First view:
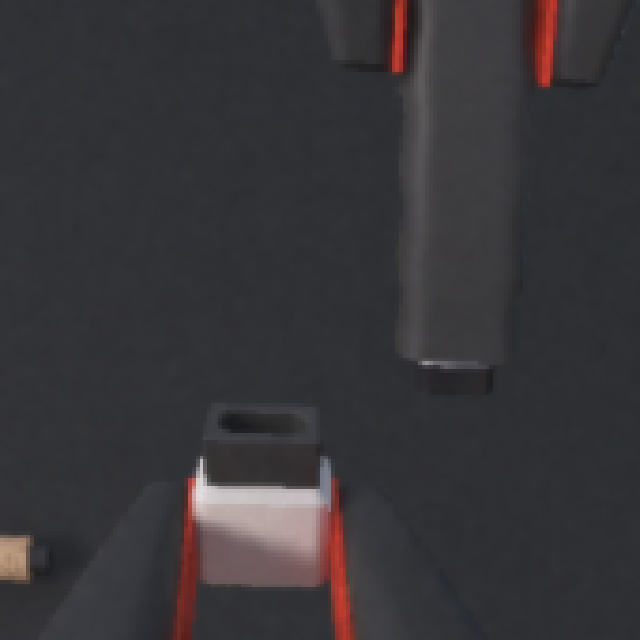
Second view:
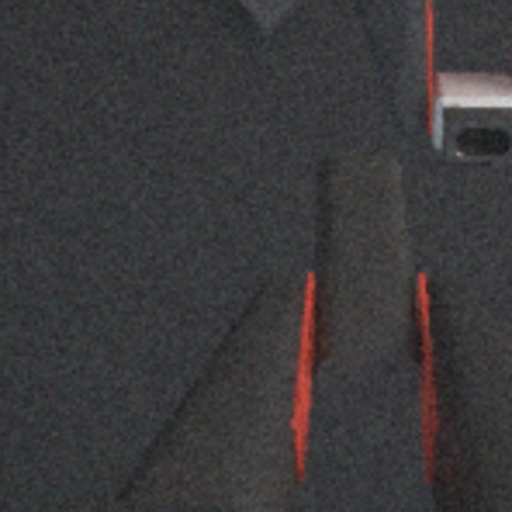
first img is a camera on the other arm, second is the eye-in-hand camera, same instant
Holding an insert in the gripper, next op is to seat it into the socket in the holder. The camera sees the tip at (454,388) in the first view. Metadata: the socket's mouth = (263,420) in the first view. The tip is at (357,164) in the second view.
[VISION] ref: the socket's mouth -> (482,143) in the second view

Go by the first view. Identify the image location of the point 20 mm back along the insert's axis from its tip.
(461,239)
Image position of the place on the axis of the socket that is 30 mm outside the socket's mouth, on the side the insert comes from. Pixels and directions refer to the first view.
(264,194)
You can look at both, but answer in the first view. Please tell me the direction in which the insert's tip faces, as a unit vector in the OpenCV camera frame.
[0.03, 0.85, 0.52]
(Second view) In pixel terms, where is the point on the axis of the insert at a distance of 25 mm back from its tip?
(361,243)
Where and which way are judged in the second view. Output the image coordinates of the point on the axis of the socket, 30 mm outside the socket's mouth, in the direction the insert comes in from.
(503,222)
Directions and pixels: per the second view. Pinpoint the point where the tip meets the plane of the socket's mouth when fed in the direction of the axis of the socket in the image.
(357,155)
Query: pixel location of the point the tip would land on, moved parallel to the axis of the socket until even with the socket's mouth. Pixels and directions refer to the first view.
(450,415)
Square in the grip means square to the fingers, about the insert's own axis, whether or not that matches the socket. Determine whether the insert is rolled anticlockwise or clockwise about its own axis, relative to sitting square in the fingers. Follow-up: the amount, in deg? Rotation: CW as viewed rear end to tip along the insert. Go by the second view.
Clockwise, 4.4°
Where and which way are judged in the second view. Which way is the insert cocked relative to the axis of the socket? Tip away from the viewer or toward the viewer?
Toward
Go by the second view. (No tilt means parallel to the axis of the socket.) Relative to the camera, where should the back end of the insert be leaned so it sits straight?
Toward the camera
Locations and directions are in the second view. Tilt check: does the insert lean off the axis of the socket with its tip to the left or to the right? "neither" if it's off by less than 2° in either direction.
neither
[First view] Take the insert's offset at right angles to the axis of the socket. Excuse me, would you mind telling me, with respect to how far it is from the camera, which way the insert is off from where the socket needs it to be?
Too far from the camera
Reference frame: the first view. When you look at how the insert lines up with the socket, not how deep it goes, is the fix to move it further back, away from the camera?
No
